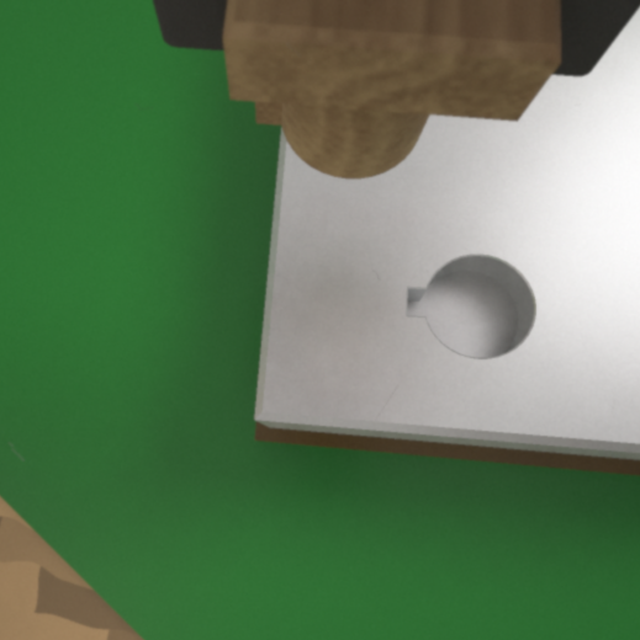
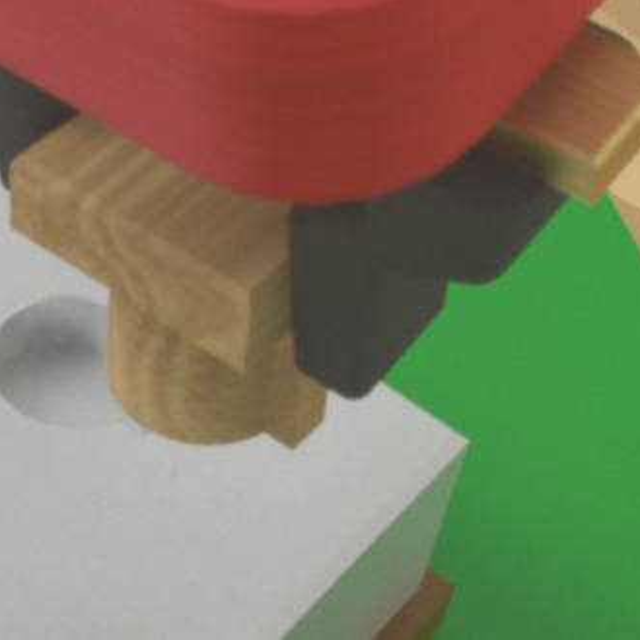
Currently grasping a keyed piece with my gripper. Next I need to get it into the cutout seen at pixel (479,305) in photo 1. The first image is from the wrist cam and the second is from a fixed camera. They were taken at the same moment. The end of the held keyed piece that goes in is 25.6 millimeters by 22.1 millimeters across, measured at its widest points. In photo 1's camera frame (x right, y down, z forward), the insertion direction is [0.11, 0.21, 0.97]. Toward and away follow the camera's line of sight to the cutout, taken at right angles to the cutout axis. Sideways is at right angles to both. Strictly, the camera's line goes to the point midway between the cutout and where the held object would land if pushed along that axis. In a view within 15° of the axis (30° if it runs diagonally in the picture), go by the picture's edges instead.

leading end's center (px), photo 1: (350, 118)
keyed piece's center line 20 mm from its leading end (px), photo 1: (372, 22)
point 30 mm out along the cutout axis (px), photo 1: (530, 256)
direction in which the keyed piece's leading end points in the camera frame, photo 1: [0.02, 0.22, 0.98]
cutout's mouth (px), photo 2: (73, 360)
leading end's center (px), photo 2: (203, 377)
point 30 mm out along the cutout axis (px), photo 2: (96, 206)
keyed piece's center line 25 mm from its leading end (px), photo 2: (217, 217)
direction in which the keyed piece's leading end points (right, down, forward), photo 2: [-0.04, 0.74, 0.67]
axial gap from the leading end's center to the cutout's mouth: 38.5 mm
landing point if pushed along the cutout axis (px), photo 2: (161, 574)
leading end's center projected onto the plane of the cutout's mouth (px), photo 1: (342, 219)
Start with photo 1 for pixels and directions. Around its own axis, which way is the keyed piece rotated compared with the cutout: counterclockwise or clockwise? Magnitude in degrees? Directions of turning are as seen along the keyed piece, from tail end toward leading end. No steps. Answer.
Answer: clockwise, 1 degree
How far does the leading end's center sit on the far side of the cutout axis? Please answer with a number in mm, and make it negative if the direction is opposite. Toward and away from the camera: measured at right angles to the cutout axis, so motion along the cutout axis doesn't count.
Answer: 6.9
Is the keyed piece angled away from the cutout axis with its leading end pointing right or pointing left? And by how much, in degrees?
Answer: left, 5 degrees
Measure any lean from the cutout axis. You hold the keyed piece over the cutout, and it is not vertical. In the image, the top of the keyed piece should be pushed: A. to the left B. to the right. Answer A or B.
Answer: A
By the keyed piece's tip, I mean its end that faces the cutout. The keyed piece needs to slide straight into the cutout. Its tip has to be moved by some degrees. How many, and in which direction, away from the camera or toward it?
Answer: 2 degrees, away from the camera.
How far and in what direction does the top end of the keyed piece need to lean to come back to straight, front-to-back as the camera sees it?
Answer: 2° toward the camera
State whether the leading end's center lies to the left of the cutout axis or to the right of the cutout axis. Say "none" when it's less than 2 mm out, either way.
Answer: left
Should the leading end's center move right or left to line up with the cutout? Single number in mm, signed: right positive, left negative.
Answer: 34.3
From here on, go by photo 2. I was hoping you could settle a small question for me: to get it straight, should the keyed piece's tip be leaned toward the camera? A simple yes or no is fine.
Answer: No
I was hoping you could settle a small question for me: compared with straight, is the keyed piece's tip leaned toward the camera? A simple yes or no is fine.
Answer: Yes
